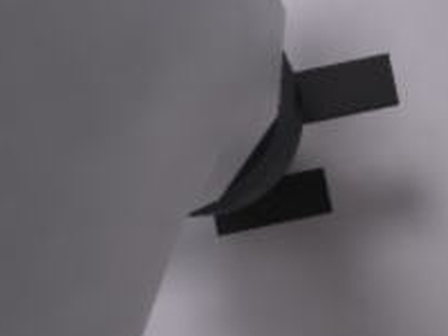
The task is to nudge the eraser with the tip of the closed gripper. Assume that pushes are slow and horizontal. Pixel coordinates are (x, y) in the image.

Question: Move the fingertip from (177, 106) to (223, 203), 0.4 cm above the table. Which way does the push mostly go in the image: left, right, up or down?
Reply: down

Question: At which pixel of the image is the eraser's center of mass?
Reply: (272, 201)

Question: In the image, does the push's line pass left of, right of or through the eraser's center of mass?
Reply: Left of it

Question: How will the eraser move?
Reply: It slides, and turns counterclockwise by about 25° (seen from above).
